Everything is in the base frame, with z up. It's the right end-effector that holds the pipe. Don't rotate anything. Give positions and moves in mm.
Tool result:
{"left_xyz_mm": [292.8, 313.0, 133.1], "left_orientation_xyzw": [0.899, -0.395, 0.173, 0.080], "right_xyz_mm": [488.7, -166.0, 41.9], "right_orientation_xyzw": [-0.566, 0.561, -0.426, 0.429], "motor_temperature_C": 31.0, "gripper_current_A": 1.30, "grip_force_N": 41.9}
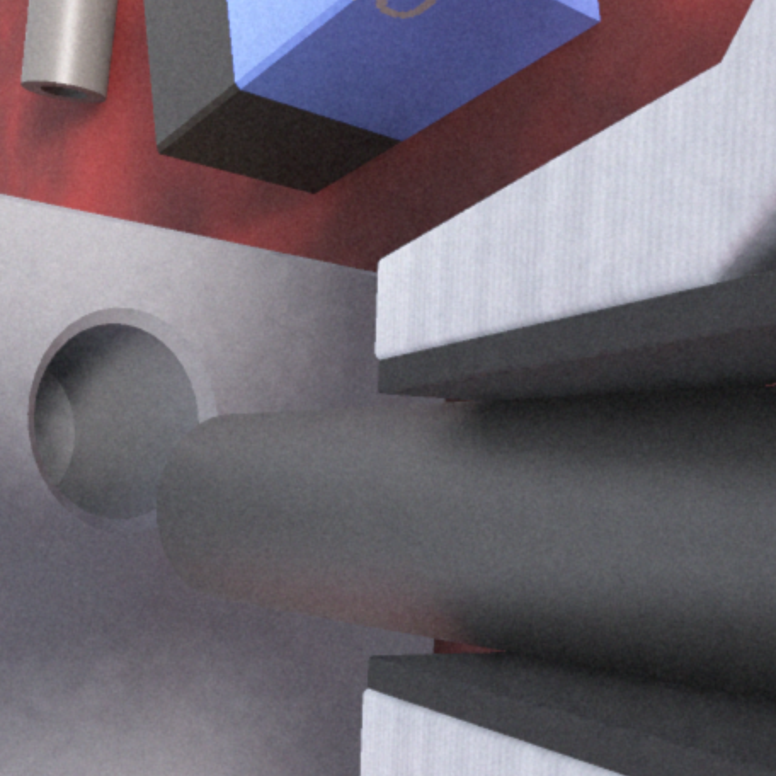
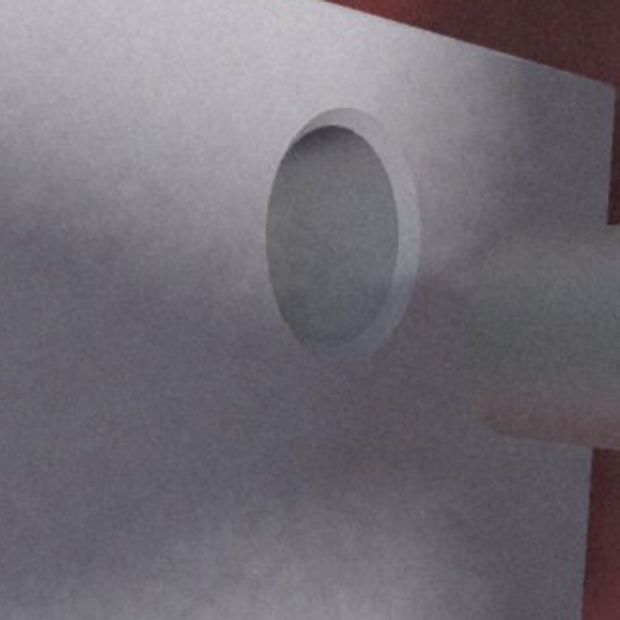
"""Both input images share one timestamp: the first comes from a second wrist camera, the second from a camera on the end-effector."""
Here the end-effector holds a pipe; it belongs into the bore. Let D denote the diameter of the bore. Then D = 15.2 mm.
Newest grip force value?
41.9 N
